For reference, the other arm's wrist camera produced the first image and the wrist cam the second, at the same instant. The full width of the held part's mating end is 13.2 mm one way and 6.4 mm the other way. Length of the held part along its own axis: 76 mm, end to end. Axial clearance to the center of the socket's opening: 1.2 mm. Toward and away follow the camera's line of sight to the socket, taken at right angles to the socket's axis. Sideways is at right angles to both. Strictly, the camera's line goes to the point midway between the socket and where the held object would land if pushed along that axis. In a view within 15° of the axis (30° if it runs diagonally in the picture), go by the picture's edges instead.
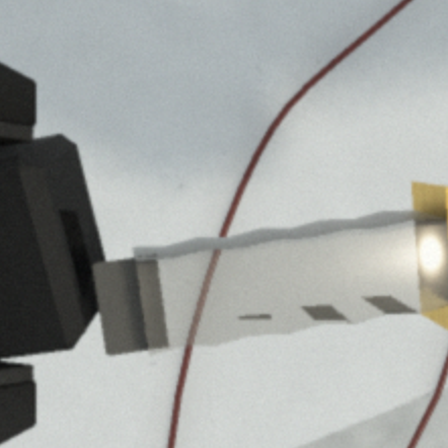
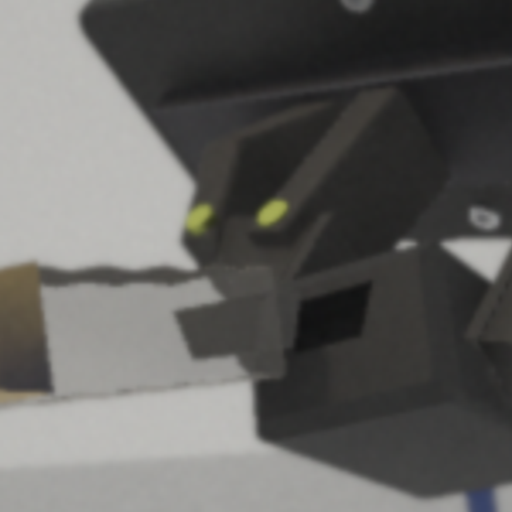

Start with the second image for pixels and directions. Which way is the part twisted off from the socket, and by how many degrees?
Clockwise, 6°
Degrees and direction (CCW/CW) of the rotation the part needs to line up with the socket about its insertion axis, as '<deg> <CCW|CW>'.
6 CCW
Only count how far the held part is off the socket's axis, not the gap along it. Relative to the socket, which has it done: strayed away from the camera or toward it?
away
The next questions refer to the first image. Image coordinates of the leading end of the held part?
(99, 305)
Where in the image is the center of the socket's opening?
(78, 249)
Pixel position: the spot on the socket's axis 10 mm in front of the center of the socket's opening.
(146, 237)
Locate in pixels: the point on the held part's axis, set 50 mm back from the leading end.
(439, 254)
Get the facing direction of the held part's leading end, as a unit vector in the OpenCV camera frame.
[-0.99, 0.14, -0.08]
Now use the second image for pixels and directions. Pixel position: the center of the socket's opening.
(325, 319)
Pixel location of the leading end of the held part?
(261, 326)
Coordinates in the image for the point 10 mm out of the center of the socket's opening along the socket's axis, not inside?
(282, 296)
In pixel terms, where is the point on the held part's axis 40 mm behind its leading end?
(33, 339)
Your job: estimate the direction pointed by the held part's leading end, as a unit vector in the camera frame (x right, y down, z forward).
[0.62, -0.06, 0.78]
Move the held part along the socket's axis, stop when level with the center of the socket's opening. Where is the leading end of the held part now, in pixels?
(266, 329)
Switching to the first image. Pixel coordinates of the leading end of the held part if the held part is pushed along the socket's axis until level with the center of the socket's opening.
(90, 306)
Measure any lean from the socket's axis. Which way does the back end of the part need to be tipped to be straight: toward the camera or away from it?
The back end needs to be tipped toward the camera.
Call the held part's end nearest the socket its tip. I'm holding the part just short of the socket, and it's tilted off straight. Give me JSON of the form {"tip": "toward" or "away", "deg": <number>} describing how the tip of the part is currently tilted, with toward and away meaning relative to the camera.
{"tip": "toward", "deg": 17}
